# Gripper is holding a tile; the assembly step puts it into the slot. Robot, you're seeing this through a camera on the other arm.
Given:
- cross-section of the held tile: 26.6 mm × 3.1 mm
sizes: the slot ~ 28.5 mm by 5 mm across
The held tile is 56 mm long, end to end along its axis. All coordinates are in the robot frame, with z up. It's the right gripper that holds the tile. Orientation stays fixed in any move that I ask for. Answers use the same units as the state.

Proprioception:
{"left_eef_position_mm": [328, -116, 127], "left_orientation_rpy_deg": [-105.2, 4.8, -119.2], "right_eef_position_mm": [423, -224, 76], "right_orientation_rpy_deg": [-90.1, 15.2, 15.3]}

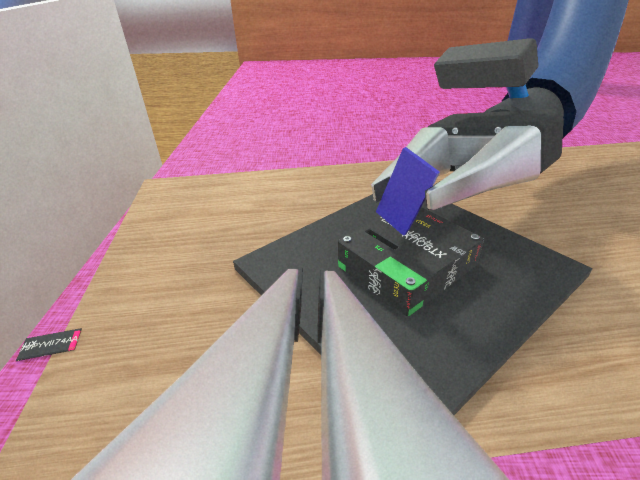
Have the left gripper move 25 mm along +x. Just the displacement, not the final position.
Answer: [25, 0, 0]

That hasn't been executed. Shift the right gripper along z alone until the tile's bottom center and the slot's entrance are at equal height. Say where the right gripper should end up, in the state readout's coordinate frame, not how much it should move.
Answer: [423, -224, 59]
